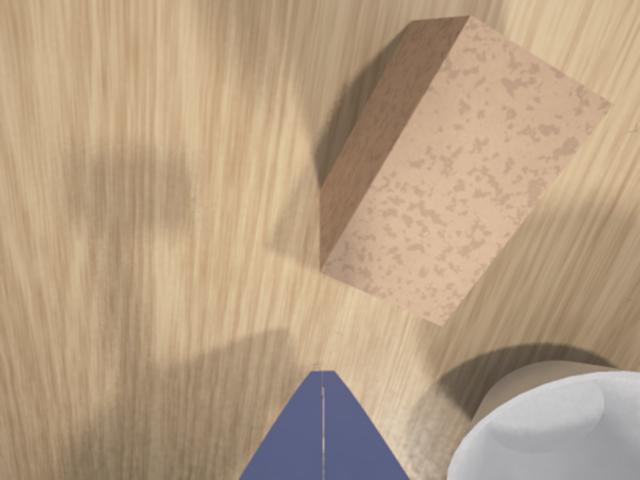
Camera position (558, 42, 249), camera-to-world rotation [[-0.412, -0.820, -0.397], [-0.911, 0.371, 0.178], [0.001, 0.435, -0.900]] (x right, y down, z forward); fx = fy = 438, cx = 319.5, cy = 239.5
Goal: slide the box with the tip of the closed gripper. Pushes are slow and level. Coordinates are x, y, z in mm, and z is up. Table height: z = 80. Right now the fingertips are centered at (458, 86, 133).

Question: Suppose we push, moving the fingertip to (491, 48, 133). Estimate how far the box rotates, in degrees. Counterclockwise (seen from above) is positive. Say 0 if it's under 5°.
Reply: 0

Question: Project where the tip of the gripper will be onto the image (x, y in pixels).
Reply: (392, 261)

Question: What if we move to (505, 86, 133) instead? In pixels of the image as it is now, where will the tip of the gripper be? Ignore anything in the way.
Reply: (259, 269)

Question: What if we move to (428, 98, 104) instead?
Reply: (326, 386)

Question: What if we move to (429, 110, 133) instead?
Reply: (296, 449)

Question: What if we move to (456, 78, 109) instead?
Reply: (341, 331)

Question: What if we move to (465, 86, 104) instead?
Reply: (315, 313)

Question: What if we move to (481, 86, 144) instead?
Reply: (293, 352)
